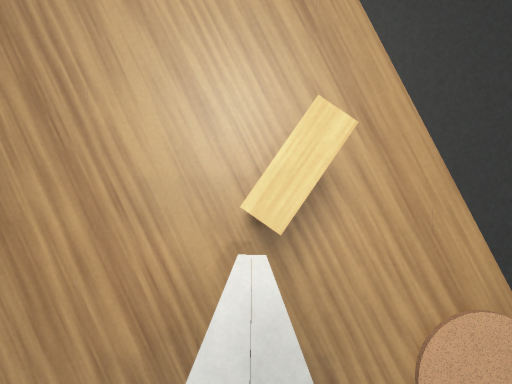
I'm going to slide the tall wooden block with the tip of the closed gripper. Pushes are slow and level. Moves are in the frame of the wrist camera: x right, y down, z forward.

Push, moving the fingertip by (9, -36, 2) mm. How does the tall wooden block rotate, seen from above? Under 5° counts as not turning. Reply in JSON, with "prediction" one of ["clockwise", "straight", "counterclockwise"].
{"prediction": "clockwise"}

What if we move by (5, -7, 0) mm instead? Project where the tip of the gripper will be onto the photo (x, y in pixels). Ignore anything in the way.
(261, 251)

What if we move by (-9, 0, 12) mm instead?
(235, 259)

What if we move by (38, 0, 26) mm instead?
(318, 254)

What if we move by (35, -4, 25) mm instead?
(313, 246)

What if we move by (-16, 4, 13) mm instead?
(221, 266)

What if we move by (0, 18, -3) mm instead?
(251, 306)

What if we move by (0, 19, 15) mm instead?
(252, 293)
